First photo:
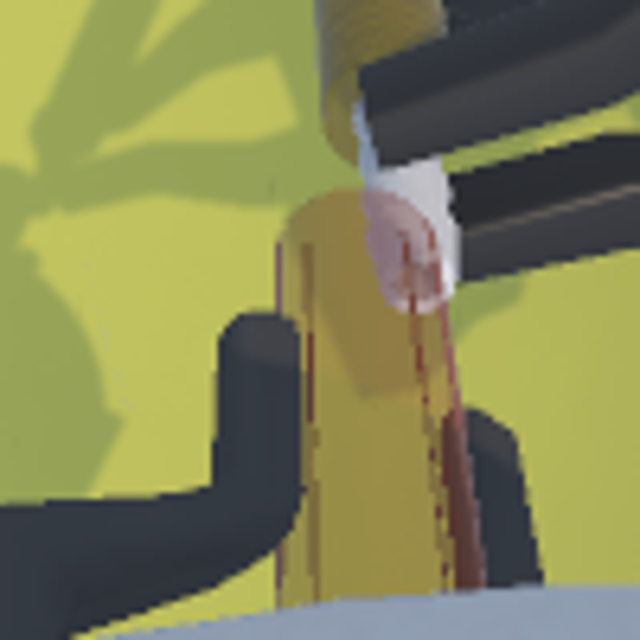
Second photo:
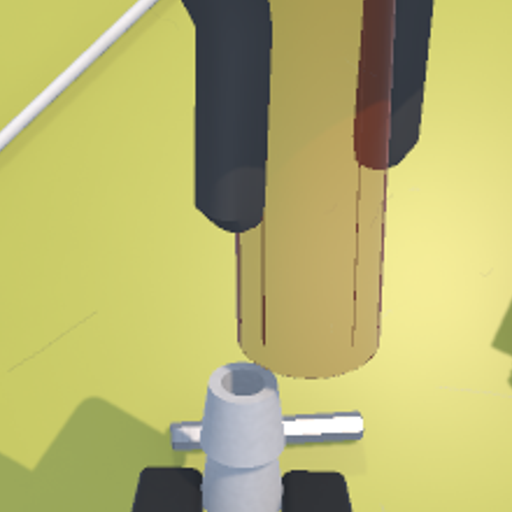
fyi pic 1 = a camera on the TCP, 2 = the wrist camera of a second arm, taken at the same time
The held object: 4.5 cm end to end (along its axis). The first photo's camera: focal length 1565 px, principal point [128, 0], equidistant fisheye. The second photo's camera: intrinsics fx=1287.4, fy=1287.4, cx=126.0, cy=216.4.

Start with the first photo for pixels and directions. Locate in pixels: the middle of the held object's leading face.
[356, 253]
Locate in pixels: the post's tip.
[418, 283]
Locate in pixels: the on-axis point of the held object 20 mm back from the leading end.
[368, 412]
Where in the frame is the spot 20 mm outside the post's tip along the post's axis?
[439, 435]
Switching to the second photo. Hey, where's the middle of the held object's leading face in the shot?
[307, 338]
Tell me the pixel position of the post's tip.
[243, 382]
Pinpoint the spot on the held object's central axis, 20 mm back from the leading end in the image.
[310, 152]
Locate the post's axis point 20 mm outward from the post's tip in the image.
[244, 198]
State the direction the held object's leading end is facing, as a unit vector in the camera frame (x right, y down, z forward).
[0.06, 0.87, 0.49]
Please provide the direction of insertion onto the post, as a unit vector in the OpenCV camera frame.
[0.04, 0.87, 0.49]
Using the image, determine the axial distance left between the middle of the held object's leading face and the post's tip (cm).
0.23 cm
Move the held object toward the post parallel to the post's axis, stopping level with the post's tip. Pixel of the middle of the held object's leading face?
[307, 358]
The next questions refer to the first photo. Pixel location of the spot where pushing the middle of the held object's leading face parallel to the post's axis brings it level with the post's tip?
[354, 237]
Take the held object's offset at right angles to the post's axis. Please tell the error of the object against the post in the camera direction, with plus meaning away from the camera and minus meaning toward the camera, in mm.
-5.5 mm
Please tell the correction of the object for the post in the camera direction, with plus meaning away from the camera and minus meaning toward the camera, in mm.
+5.5 mm
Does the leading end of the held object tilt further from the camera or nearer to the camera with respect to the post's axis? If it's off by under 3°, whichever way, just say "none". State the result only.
none
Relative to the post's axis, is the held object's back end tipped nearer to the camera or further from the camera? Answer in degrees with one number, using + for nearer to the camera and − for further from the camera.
-1
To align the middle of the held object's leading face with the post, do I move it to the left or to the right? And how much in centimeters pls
right, 0.49 cm
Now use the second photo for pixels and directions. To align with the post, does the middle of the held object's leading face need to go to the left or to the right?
left
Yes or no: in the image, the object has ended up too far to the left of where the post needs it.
No
